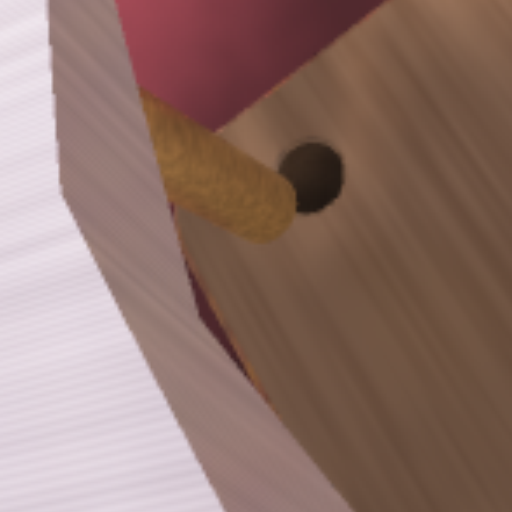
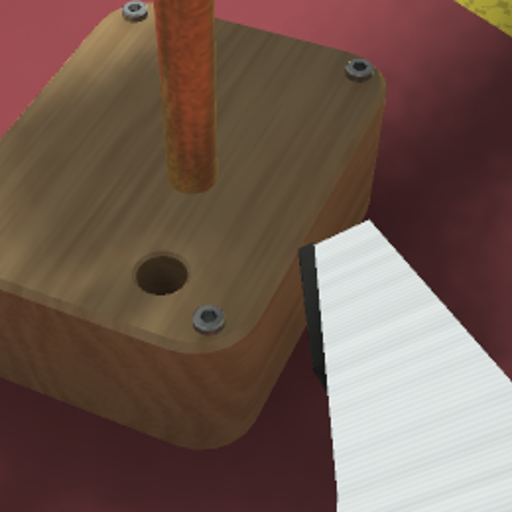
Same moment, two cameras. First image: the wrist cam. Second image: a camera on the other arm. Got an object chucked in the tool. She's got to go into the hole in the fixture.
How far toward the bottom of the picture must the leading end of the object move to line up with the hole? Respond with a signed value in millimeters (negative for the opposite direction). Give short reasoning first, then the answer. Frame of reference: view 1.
Leading end at (267, 209), hole at (307, 176)
Gap along the axis ≈ 11.9 mm
Pushed straight in, it lands at (321, 241)
Its miss has a component of 66.6 px toward the bottom of the picture
Scale that way ≈ 10.09 px/mm
Offset = 66.6 / 10.09 = 6.6 mm
Final answer: -6.6

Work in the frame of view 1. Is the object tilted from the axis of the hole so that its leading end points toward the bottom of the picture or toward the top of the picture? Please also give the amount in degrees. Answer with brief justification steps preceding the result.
Leading end at (267, 209)
10 mm back along its center line: (209, 177)
If it were straight, that would be at (213, 178)
The difference has a component of 2.3 px toward the top of the picture
At about 11.89 px/mm, that's 2.3 / 11.89 = 0.2 mm
Its rear end leans asin(0.2 / 10) = 1° that way, so its leading end points toward the bottom of the picture
Final answer: 1 deg down
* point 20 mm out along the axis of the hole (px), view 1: (211, 111)
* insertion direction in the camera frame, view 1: [0.44, 0.38, 0.82]
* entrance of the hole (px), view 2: (161, 272)
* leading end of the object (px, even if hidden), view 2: (192, 179)
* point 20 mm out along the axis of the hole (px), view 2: (150, 156)
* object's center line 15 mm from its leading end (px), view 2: (187, 81)
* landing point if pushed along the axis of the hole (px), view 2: (196, 246)
